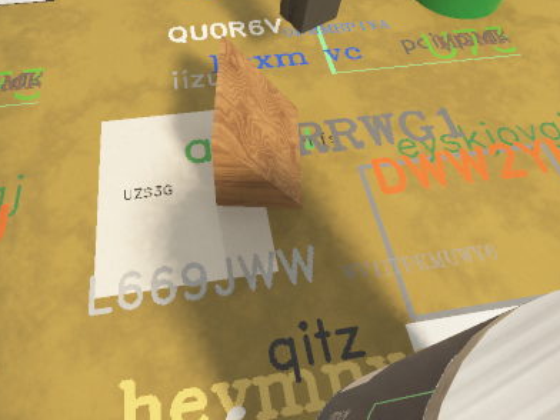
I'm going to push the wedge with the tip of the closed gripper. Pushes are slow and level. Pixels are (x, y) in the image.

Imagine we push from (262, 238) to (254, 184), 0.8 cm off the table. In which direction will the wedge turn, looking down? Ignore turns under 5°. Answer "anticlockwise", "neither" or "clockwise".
neither
